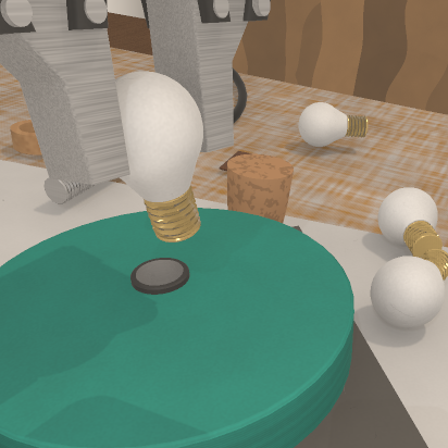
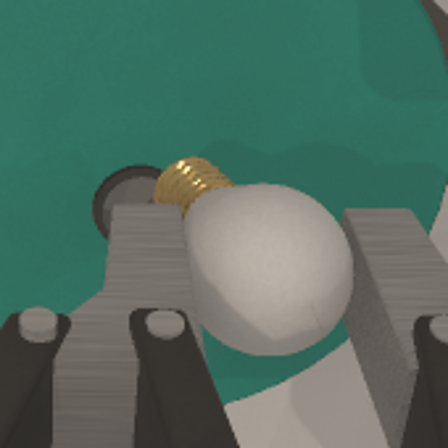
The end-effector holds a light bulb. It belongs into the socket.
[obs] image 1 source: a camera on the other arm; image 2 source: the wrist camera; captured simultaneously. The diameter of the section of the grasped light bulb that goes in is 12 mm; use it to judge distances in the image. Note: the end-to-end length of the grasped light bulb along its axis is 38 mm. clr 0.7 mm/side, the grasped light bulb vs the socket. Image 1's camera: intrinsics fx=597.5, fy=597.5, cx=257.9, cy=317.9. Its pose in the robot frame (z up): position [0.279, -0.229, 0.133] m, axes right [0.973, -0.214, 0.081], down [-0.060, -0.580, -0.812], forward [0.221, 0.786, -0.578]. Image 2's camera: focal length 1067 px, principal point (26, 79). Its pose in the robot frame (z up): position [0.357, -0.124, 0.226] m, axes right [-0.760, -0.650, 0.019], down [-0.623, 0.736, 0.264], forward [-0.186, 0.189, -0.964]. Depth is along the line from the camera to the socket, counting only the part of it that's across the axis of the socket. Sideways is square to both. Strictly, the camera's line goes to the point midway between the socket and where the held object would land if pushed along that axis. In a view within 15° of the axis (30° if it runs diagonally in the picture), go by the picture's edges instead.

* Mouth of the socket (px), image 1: (159, 272)
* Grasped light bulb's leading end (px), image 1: (178, 228)
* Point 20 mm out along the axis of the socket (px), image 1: (148, 207)
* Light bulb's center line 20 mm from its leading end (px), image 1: (156, 157)
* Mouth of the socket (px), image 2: (138, 210)
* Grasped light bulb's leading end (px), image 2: (185, 188)
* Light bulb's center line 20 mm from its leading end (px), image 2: (243, 247)
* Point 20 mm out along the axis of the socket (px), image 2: (164, 265)
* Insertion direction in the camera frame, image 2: [-0.12, -0.35, 0.93]
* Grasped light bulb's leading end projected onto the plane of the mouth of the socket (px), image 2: (157, 141)
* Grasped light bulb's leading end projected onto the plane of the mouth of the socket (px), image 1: (187, 292)

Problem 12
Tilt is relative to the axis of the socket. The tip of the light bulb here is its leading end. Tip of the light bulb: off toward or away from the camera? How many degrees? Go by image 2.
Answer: Toward, 5°

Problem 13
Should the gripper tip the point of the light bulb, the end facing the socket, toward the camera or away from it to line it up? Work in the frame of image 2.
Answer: Away from it

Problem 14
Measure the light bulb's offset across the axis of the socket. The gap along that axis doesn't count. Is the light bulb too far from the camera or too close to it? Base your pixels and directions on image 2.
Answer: Too close to the camera, by 10.6 mm.

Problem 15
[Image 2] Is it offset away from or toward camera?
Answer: Toward

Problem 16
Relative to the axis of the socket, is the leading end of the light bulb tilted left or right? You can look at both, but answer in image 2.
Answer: Left
